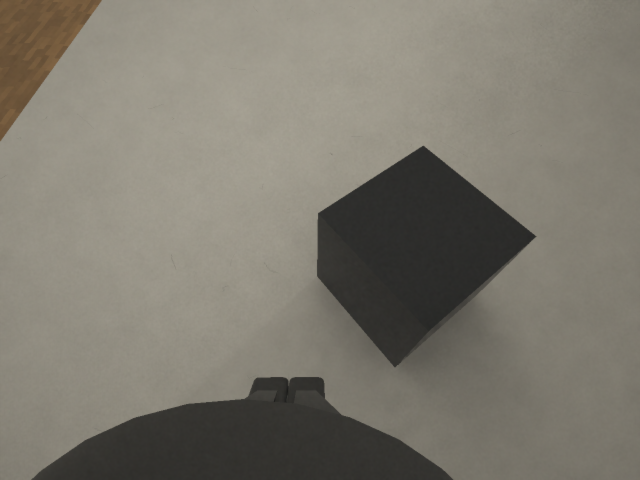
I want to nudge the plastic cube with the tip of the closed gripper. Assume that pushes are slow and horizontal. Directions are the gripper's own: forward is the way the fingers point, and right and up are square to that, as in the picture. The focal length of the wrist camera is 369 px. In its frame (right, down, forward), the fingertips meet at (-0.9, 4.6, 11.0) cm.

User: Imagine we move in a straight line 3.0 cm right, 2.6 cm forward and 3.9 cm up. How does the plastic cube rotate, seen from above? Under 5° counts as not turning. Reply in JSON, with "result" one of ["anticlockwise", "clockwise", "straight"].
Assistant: {"result": "clockwise"}

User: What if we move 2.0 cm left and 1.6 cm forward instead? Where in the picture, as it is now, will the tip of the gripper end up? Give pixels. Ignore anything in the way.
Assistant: (233, 371)
